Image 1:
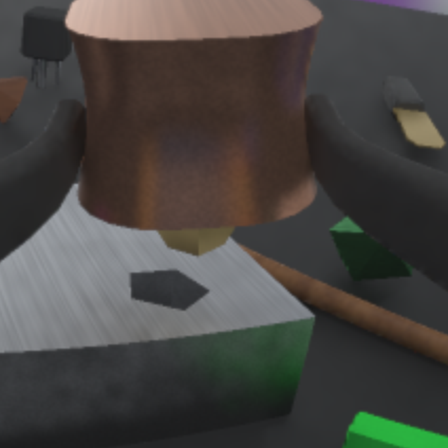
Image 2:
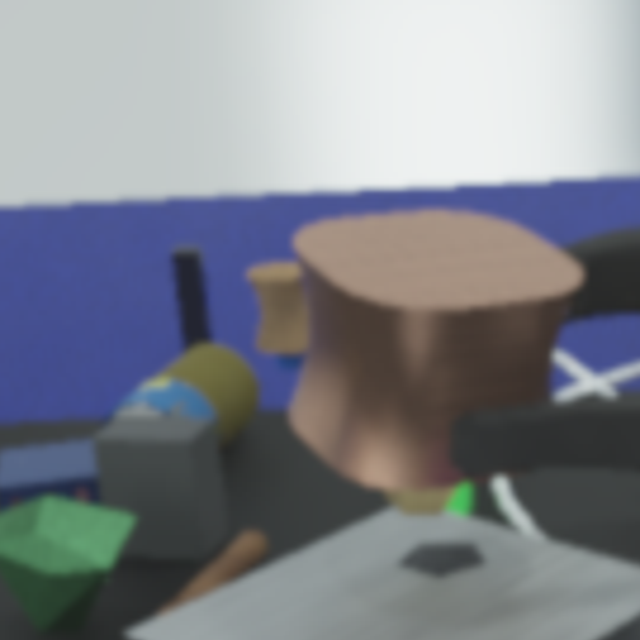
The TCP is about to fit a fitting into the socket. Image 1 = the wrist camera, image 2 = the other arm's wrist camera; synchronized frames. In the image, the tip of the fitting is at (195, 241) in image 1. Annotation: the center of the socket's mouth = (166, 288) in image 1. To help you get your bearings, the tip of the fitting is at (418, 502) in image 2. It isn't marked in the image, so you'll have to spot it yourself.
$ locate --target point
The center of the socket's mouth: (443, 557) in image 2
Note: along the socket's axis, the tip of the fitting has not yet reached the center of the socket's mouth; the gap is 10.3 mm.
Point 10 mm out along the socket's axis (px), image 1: (173, 245)
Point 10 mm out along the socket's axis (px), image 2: (440, 509)
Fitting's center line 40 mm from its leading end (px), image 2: (434, 302)
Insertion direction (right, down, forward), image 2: [0.04, 0.91, 0.42]
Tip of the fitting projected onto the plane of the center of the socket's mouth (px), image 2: (422, 552)
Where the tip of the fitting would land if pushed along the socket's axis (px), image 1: (188, 285)
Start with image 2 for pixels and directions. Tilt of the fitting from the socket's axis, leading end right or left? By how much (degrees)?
Left, 7.3 degrees
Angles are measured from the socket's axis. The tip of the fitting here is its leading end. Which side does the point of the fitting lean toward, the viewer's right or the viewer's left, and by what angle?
The viewer's left, 7.3°
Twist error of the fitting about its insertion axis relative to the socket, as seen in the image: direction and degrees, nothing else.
clockwise 19.6°
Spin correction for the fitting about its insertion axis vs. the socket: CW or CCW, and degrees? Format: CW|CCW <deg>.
CCW 19.6
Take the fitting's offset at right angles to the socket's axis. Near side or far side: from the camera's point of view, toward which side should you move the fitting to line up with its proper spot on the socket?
Near side
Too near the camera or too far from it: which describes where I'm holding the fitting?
Too far from it.
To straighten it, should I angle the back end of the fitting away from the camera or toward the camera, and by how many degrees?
Away from the camera, 6.5 degrees
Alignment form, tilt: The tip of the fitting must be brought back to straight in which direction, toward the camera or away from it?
The tip must be brought back 6.5° toward the camera.
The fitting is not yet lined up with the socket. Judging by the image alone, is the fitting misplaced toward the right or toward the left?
Toward the left
